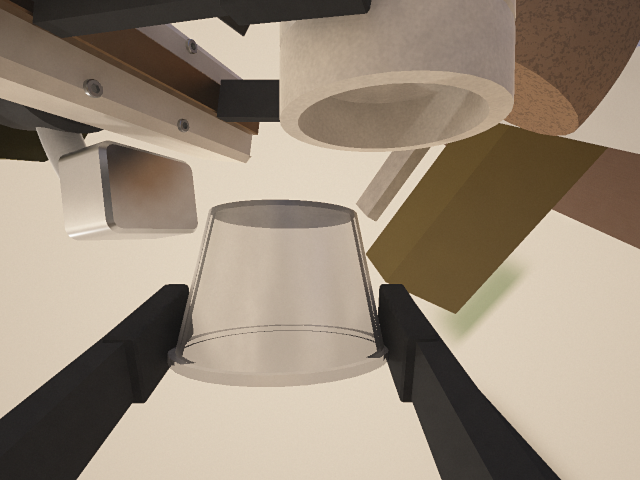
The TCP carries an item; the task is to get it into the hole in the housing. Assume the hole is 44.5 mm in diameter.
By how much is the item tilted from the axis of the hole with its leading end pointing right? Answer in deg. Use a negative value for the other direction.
-1
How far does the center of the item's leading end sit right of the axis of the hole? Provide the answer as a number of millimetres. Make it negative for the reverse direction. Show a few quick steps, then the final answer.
Leading end at [284, 215], hole at [387, 125]
Gap along the axis ≈ 22.1 mm
Pushed straight in, it lands at [284, 133]
Its miss has a component of 102.8 px left
Scale that way ≈ 3.87 px/mm
Offset = 102.8 / 3.87 = 26.6 mm
Final answer: -26.6
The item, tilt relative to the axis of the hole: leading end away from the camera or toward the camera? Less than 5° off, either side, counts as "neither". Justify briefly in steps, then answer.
If it were straight, the item would be seen about 87° from end-on
It's seen about 80° from end-on
Its tail end leans 87 - 80 = 7° toward the camera, so its leading end points away from the camera
Final answer: away
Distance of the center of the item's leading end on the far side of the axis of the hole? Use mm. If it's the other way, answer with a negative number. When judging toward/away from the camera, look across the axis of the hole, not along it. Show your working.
Leading end at [284, 215], hole at [387, 125]
Gap along the axis ≈ 22.1 mm
Pushed straight in, it lands at [284, 133]
Its miss has a component of 7.9 px away from the camera
Scale that way ≈ 1.24 px/mm
Offset = 7.9 / 1.24 = 6.4 mm
Final answer: 6.4
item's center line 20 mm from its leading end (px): [284, 290]
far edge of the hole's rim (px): [375, 148]
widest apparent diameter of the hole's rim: 192 px
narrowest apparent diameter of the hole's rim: 64 px
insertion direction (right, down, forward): [0.00, -1.00, -0.03]
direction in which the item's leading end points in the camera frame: [0.00, -0.99, 0.10]
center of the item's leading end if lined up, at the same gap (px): [387, 214]
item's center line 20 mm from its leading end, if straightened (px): [284, 288]
